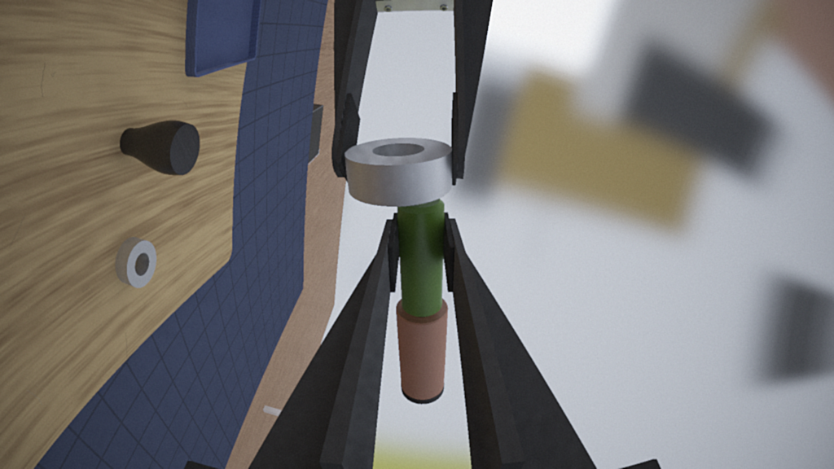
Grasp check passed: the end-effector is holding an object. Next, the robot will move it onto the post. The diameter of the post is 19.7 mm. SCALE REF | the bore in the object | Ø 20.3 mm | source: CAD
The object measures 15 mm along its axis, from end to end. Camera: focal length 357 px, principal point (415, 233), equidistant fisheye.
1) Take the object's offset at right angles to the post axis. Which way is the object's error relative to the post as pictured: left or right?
Left
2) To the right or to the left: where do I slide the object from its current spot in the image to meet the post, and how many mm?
To the right, 8.2 mm
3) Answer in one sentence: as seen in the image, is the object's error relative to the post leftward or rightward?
Its error is leftward.
